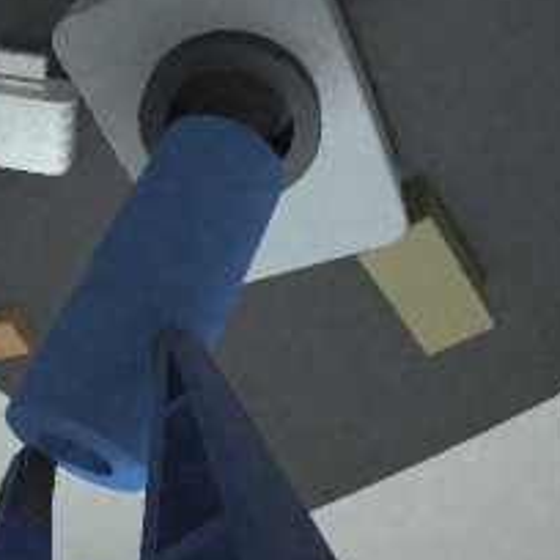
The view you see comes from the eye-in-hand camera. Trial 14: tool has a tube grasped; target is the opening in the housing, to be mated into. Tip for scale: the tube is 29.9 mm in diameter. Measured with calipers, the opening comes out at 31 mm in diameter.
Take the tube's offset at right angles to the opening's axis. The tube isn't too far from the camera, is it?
Yes, it is.
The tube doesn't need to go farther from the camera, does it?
No, it doesn't.
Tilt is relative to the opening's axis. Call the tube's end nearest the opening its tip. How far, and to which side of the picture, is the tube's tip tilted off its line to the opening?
13.4° to the right
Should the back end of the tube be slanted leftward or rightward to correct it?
It should be slanted rightward.
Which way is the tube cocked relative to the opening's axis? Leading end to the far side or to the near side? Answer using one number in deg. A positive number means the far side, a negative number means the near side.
-17.6
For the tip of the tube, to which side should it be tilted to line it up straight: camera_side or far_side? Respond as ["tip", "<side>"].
["tip", "far_side"]
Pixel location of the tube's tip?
x=222, y=164
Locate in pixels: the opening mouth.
x=229, y=128
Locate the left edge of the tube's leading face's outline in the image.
x=162, y=144
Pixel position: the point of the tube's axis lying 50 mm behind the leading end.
x=132, y=342
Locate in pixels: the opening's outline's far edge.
x=220, y=181
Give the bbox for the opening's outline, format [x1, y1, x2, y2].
[165, 69, 293, 182]
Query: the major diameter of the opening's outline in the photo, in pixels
129 px
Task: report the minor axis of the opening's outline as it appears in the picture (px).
112 px
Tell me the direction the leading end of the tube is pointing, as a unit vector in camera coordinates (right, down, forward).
[0.42, -0.81, 0.41]
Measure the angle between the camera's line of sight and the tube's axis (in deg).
49.7 deg
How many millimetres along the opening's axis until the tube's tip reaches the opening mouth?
12.4 mm
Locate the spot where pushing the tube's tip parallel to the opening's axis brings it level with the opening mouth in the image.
x=226, y=139
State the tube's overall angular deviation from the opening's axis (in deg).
22.0 deg
